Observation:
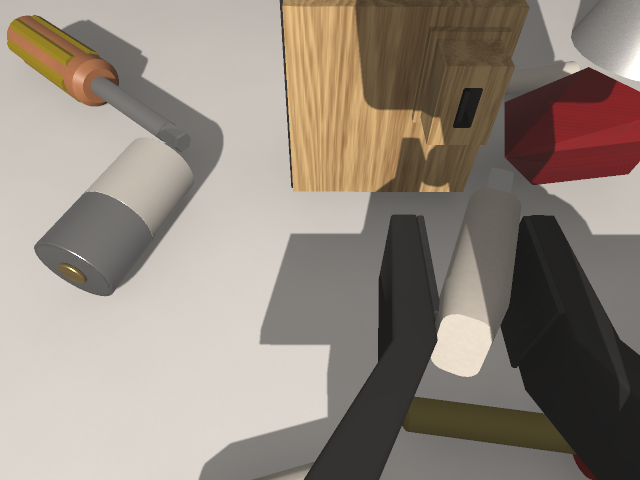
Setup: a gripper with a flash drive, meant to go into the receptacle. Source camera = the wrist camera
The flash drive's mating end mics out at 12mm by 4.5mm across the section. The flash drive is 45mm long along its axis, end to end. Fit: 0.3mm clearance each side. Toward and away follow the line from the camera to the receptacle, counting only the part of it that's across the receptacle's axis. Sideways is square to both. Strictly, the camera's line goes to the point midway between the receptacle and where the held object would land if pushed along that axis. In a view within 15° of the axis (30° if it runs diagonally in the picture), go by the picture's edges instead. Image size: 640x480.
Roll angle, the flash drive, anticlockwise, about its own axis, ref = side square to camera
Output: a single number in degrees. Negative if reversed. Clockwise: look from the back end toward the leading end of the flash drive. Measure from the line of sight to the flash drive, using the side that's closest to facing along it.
-5
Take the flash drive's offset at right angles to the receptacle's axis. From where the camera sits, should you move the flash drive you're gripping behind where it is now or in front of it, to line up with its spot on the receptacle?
Behind
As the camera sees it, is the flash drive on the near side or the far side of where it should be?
the near side
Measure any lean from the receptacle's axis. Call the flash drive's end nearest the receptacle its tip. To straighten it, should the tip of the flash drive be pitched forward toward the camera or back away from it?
The tip should be pitched forward toward the camera.
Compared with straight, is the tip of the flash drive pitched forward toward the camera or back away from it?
The tip is pitched back away from the camera.
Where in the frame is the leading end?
(494, 194)
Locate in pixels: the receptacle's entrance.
(467, 108)
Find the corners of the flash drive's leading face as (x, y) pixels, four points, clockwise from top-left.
(491, 166), (514, 171), (497, 220), (476, 214)
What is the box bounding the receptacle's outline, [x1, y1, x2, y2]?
[452, 87, 483, 128]
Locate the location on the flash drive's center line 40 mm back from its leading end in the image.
(465, 323)
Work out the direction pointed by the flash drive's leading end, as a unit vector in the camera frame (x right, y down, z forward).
[0.39, -0.55, 0.74]
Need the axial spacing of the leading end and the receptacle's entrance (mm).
35.6 mm
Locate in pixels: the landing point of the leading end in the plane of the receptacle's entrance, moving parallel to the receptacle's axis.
(461, 95)
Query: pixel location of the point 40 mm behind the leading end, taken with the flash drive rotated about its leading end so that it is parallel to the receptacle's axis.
(555, 379)
